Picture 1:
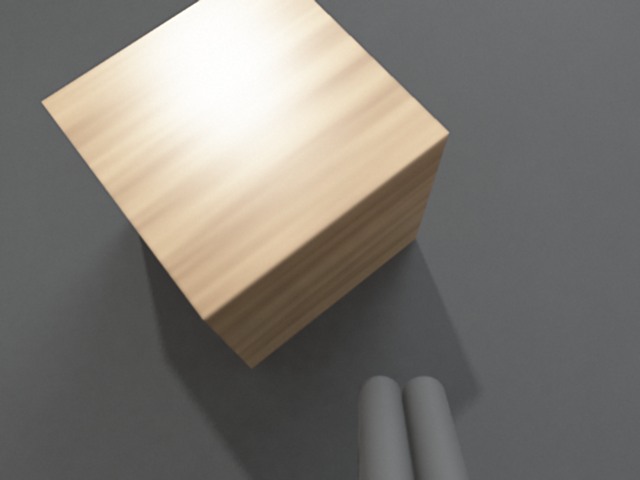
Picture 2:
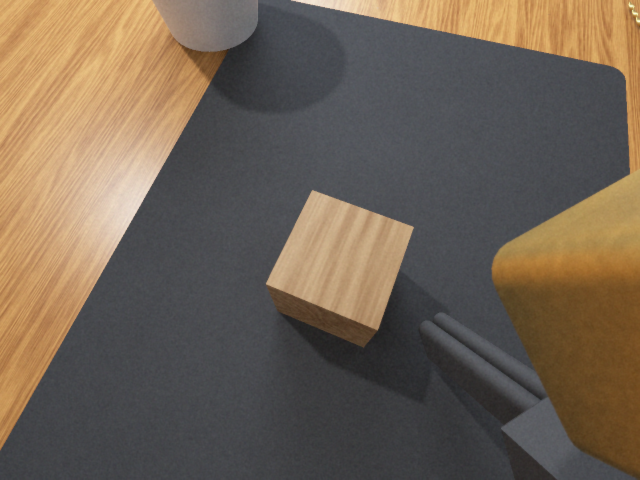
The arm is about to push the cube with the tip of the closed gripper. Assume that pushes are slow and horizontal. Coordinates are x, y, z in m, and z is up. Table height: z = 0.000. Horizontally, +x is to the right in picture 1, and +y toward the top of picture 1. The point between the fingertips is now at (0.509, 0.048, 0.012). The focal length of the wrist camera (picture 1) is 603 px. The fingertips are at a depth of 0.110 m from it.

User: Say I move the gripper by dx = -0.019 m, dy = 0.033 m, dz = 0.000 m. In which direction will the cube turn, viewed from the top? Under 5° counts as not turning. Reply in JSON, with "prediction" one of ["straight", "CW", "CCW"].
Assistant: {"prediction": "straight"}

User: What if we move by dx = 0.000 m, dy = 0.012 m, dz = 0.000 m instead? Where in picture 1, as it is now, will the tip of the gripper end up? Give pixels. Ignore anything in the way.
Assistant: (396, 352)

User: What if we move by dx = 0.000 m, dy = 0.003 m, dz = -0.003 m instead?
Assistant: (397, 408)
